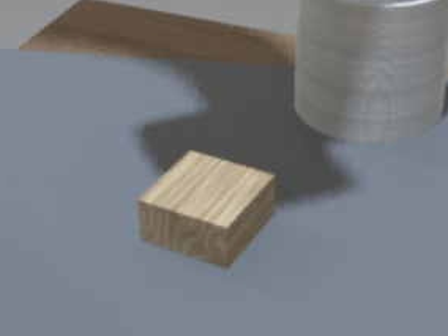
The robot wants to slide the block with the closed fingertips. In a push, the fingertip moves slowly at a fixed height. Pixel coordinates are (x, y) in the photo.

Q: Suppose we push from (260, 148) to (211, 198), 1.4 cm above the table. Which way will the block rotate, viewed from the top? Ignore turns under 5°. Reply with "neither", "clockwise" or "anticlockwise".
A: neither
